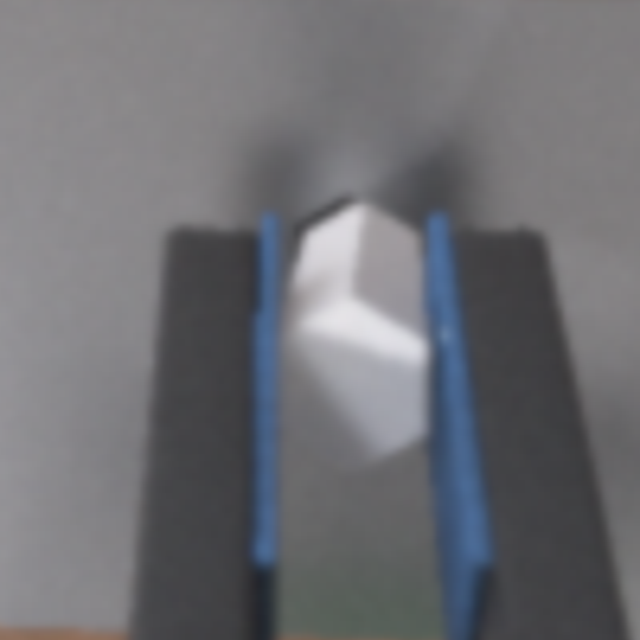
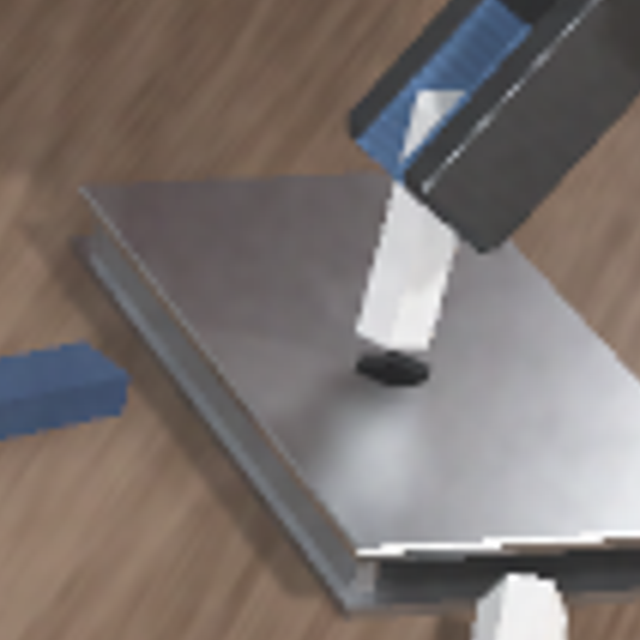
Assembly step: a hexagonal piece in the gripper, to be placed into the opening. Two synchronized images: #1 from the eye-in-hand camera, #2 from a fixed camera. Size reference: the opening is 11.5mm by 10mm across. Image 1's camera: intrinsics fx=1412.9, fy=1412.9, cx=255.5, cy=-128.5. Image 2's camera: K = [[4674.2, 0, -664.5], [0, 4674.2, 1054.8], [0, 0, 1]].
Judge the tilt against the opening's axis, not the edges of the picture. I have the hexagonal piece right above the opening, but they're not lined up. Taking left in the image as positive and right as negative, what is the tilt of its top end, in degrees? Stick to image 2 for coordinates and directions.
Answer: -3°
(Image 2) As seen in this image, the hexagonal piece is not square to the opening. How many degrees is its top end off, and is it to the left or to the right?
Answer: 3 degrees, to the right
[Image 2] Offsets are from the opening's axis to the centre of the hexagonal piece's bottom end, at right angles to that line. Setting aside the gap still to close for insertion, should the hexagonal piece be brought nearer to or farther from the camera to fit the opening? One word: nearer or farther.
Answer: nearer
